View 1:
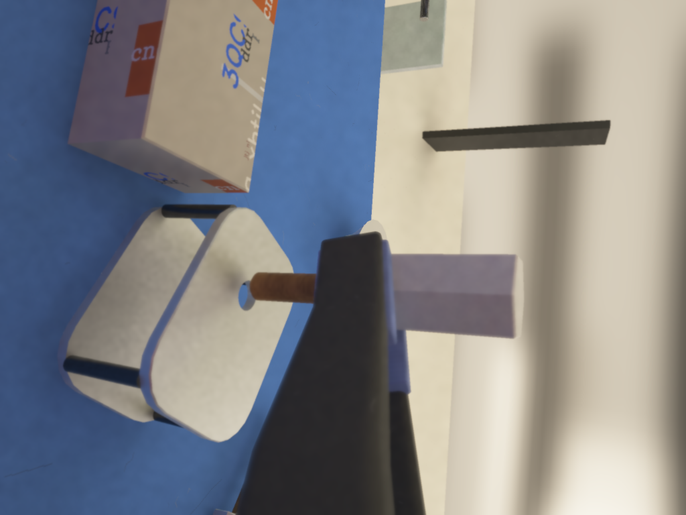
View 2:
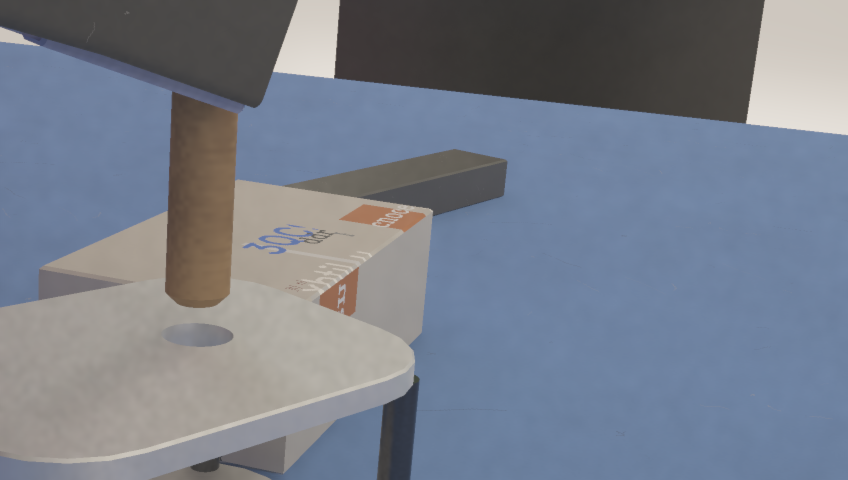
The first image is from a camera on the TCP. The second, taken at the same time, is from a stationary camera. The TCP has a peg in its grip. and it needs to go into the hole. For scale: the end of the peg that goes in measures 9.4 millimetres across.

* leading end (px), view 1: (255, 286)
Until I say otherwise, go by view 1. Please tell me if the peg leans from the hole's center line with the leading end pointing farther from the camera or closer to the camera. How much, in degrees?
farther, 1°
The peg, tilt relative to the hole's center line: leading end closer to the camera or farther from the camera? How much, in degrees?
farther, 1°
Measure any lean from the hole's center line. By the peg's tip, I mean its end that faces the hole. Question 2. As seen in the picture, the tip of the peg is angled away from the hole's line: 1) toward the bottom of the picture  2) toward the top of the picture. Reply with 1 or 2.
1
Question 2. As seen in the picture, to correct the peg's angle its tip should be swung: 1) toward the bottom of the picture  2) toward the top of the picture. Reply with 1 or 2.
2
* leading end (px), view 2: (197, 302)
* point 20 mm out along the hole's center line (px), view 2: (204, 200)
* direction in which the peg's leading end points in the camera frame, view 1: [-0.90, -0.01, 0.44]
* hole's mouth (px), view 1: (247, 295)
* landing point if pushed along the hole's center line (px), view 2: (196, 326)
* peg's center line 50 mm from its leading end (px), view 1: (396, 292)
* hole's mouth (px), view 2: (197, 334)
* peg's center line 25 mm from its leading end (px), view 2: (203, 133)
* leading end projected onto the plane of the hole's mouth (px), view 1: (246, 285)
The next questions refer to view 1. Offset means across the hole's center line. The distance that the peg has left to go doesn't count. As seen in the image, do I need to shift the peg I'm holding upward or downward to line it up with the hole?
downward
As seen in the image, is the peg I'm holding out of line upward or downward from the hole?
upward
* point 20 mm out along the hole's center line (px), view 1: (298, 300)
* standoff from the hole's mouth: 3.7 mm
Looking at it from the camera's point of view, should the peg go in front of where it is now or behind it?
behind
